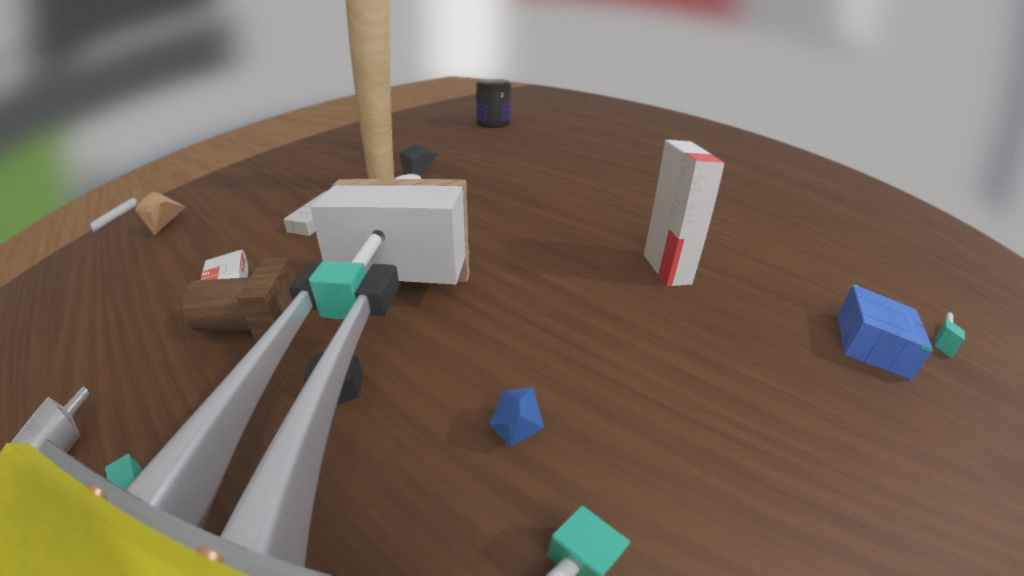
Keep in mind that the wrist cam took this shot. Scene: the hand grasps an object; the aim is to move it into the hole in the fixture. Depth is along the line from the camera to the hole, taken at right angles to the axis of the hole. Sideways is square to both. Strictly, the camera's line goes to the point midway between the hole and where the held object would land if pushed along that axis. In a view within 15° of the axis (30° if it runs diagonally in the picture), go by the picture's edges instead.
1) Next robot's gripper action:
It's lined up and straight, so push it straight in.
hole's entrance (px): (378, 236)
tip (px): (375, 239)
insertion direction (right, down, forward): [0.07, -0.58, 0.81]
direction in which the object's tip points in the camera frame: [0.07, -0.58, 0.81]
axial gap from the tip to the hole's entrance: 3 mm
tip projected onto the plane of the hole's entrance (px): (377, 235)
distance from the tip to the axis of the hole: 0 mm
